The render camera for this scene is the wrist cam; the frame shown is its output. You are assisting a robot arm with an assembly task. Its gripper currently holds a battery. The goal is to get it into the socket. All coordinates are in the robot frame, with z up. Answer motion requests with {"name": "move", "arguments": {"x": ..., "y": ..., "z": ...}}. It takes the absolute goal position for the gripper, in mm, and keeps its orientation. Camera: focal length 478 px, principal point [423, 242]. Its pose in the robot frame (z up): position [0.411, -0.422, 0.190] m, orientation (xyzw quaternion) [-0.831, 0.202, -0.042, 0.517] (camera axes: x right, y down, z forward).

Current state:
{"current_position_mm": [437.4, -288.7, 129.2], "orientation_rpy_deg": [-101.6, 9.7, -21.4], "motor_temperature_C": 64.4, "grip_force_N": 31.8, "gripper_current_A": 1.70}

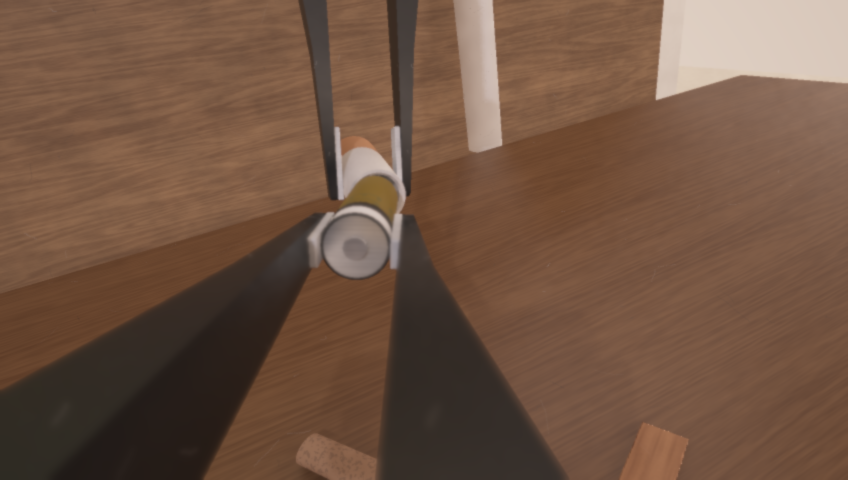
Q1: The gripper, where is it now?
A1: [437.4, -288.7, 129.2]
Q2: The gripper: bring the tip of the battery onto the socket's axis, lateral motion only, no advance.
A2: {"name": "move", "arguments": {"x": 439.5, "y": -288.9, "z": 126.8}}
